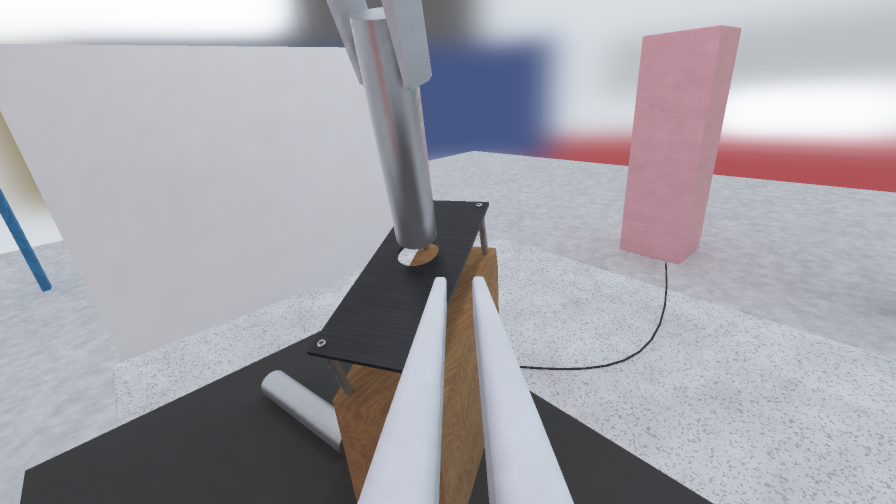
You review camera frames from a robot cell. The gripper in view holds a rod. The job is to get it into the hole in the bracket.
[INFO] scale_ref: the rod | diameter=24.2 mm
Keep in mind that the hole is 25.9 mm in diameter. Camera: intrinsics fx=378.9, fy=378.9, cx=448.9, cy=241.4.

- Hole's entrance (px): (417, 251)
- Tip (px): (416, 235)
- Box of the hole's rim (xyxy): [396, 238, 438, 265]
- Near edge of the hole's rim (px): (421, 264)
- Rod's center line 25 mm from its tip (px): (410, 201)
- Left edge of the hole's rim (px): (397, 257)
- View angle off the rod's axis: 50 degrees
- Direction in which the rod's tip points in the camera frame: [0.07, 0.75, 0.66]
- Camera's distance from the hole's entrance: 23.2 cm
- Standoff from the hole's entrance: 11.5 mm
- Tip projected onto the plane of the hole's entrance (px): (420, 250)

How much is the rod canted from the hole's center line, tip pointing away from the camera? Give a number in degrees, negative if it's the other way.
5

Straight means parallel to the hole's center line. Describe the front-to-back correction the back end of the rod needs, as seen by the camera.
Leaning away from the camera

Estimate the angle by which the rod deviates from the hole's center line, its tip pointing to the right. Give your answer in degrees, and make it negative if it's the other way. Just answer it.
-4
